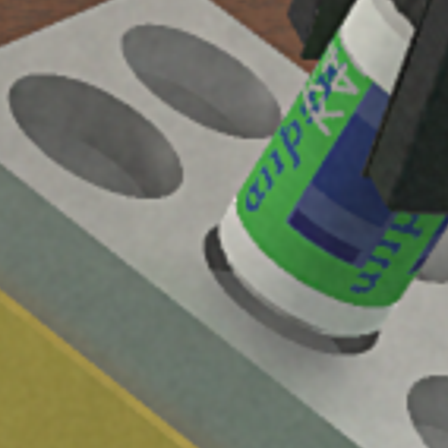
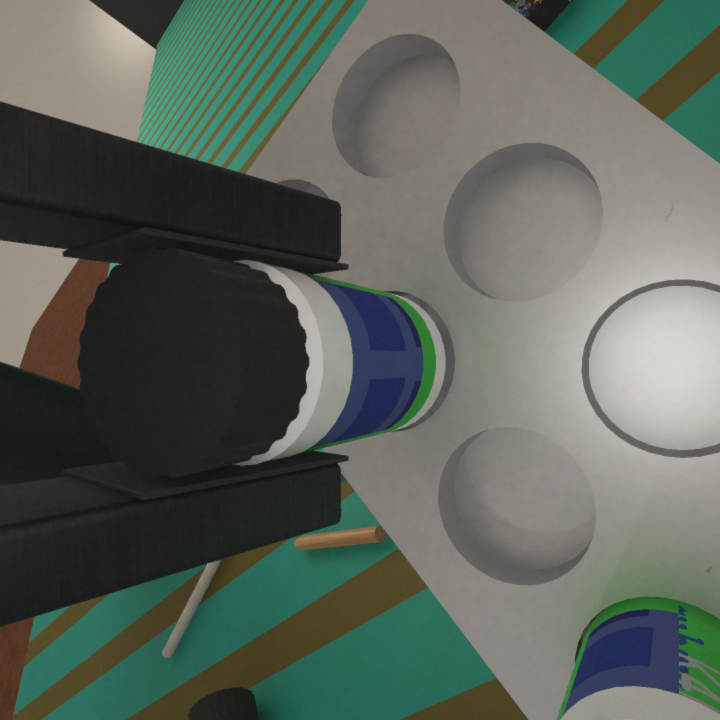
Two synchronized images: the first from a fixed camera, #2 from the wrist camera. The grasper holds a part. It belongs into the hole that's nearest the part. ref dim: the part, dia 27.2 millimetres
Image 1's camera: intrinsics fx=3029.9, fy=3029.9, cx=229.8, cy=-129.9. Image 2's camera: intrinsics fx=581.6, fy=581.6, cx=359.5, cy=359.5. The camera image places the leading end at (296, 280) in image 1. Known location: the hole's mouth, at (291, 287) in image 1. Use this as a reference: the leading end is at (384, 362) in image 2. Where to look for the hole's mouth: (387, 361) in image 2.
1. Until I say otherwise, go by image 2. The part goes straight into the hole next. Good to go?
Yes. It's lined up and straight, so push it straight in.
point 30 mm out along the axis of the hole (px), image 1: (396, 123)
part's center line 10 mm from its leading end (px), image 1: (331, 227)
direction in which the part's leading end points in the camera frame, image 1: [-0.47, 0.81, 0.35]
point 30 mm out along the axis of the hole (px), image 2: (303, 361)
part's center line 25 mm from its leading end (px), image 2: (317, 362)
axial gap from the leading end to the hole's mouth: 1 mm
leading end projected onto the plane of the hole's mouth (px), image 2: (387, 362)
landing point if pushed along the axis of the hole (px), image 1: (292, 287)
